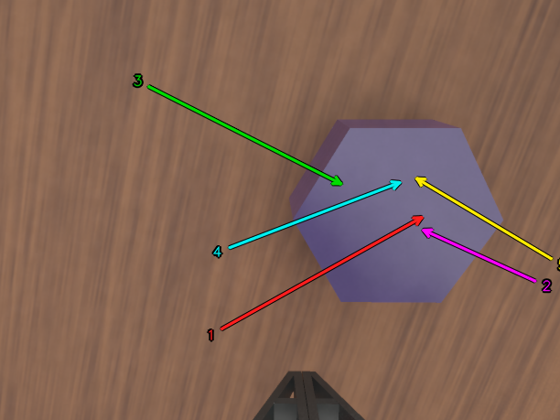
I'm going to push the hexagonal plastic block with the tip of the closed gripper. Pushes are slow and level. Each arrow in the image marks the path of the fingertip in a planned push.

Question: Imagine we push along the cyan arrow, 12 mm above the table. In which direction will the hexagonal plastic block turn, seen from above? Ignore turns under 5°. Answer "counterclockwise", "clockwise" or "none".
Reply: clockwise
